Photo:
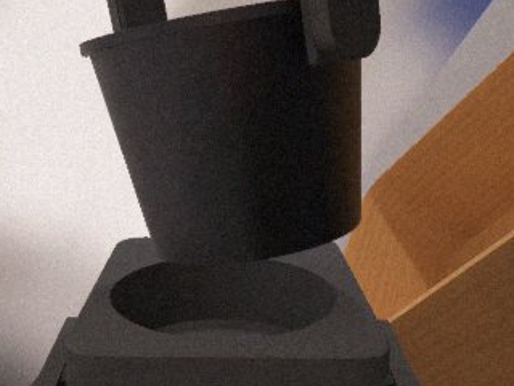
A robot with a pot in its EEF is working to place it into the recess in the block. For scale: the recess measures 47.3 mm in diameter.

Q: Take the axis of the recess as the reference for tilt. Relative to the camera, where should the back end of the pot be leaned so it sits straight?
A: Toward the camera
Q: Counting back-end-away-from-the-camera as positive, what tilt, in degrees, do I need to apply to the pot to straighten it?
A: -2 degrees
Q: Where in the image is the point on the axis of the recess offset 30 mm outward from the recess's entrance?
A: [223, 149]
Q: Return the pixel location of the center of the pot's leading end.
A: [256, 231]
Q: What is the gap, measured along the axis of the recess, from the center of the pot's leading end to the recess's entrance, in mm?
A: 14
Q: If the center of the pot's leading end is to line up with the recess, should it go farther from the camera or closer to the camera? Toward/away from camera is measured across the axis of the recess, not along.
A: Farther
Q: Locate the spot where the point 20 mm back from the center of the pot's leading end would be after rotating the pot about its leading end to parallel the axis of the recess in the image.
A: [257, 132]
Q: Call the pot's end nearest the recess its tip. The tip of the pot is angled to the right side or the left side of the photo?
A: It is angled to the right side.
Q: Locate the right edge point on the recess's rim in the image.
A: [336, 292]
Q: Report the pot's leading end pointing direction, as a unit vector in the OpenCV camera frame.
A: [0.17, 0.97, 0.19]
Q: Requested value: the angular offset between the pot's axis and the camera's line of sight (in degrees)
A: 76
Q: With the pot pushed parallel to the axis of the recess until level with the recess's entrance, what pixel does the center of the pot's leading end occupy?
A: [255, 295]
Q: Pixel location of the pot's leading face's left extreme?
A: [155, 247]
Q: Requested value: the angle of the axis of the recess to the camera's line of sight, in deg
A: 69
